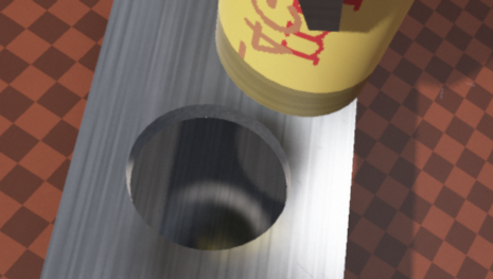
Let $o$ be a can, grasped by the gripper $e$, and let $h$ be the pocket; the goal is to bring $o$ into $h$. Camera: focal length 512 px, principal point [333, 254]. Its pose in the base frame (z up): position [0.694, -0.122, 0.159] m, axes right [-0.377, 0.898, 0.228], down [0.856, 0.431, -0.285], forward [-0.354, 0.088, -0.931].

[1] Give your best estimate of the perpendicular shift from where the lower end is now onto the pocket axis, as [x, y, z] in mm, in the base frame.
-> [22.0, -7.3, 0.0]
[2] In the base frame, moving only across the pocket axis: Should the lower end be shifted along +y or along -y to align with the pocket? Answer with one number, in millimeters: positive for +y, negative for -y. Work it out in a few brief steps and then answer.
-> Move right ≈ -13.9 mm, along [-0.32, 0.95, 0.00]
Move farther from the camera ≈ -18.6 mm, along [-0.95, -0.32, 0.00]
y: -13.9 × 0.95 + -18.6 × -0.32 = -7.3 mm
Answer: -7.3
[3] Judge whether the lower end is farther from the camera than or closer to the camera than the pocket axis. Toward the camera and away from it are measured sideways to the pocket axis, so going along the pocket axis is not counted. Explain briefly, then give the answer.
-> Lower end at [293, 54], pocket at [211, 174]
Gap along the axis ≈ 24.2 mm
Pushed straight in, it lands at [278, 116]
Its miss has a component of 68.4 px farther from the camera
Scale that way ≈ 3.68 px/mm
Offset = 68.4 / 3.68 = 18.6 mm
Answer: farther
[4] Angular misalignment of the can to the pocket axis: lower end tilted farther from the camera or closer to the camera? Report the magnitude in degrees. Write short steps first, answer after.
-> Lower end at [293, 54]
10 mm back along its center line: [305, 19]
If it were straight, that would be at [301, 19]
The difference has a component of 0.8 px farther from the camera
At about 4.31 px/mm, that's 0.8 / 4.31 = 0.2 mm
Its top leans asin(0.2 / 10) = 1° that way, so its lower end points closer to the camera
Answer: 1° closer
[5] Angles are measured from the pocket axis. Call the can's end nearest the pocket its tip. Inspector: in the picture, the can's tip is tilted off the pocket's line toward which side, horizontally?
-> Left
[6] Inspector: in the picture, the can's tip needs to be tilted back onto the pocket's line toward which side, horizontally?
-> Right
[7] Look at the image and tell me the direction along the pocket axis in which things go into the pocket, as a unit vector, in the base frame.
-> [0.00, 0.00, -1.00]
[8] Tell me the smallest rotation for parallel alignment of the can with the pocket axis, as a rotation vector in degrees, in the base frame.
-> [3, 2, 0]
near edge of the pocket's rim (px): [199, 249]
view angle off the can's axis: 40°
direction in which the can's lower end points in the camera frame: [-0.28, 0.29, 0.91]
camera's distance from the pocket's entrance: 12.5 cm
